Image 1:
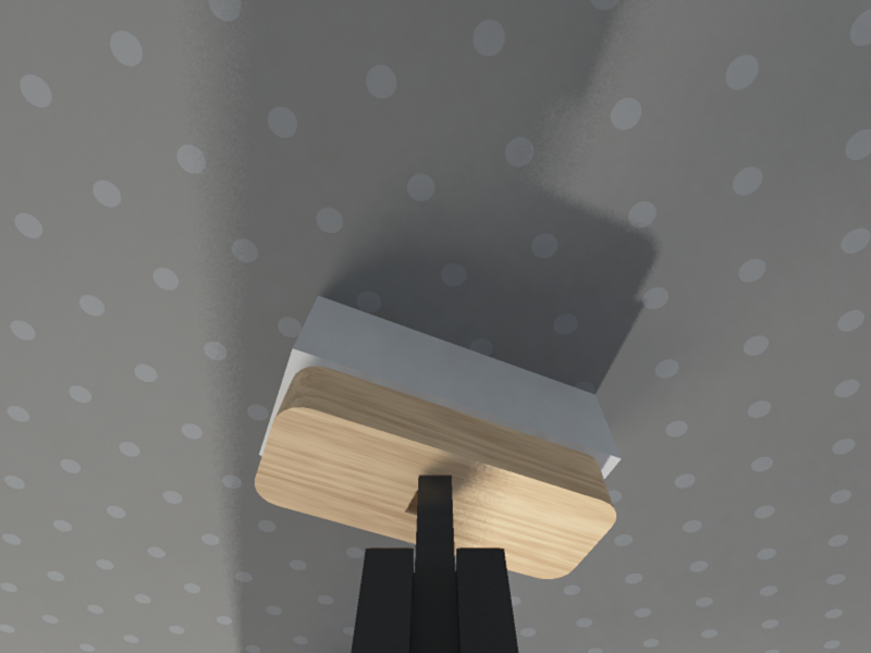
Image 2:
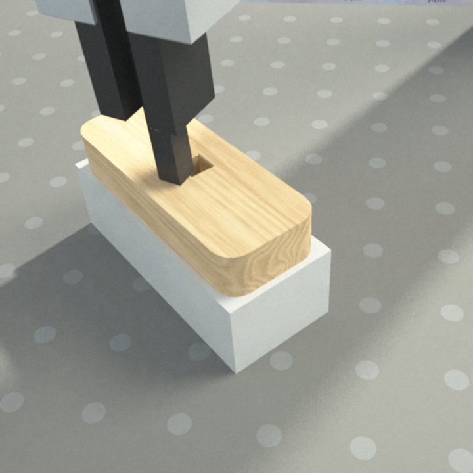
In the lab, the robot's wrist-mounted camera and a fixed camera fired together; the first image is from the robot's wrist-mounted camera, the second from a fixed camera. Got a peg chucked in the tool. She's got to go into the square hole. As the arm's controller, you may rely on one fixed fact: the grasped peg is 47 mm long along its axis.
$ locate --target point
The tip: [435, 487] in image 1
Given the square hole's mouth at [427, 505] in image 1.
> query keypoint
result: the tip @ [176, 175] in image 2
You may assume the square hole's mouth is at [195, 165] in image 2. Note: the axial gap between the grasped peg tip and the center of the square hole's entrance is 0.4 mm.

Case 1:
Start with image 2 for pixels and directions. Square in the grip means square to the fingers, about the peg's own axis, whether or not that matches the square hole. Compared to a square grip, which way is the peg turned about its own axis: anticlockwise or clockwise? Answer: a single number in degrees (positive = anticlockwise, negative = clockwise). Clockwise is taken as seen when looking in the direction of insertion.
0
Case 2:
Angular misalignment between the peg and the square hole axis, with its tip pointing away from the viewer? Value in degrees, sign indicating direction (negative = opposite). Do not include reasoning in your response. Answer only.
1
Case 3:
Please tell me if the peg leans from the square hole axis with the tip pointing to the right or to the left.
right
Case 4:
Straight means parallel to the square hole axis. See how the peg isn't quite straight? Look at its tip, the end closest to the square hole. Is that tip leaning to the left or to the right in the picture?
Right
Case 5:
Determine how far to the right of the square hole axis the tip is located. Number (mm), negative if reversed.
-6.4
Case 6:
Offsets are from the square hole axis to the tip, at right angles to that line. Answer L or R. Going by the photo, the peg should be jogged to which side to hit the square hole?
R
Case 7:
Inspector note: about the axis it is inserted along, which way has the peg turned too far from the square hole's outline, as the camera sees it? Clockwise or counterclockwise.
counterclockwise
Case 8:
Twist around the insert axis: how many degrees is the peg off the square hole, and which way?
22°, counterclockwise
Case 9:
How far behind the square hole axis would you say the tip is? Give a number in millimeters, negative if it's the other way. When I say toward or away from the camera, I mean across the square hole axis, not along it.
-4.6
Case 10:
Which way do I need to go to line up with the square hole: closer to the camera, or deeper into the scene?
Deeper into the scene.
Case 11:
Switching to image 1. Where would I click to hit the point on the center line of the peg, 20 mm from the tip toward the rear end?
[435, 554]
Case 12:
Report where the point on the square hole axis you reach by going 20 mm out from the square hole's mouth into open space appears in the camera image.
[424, 575]
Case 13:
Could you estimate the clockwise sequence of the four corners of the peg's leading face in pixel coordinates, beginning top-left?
[418, 475], [451, 475], [451, 498], [418, 498]
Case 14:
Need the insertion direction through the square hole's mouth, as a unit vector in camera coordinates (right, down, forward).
[0.02, -0.51, 0.86]
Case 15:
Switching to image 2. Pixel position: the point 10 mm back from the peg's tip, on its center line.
[171, 150]
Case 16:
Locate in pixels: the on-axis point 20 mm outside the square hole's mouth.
[188, 113]
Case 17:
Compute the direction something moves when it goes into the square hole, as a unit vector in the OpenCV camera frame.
[0.06, 0.73, 0.68]
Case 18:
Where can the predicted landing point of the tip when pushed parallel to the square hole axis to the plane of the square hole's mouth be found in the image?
[177, 176]
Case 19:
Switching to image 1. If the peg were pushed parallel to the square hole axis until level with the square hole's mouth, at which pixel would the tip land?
[435, 486]
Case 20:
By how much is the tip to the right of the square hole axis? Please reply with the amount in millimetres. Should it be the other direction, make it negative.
1.9
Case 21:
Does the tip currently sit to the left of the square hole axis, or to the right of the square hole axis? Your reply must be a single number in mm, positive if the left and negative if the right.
-1.9
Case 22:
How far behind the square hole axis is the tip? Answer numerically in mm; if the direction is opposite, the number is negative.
-7.6
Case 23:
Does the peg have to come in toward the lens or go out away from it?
out
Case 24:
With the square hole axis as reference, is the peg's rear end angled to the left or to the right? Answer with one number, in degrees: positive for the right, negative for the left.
1
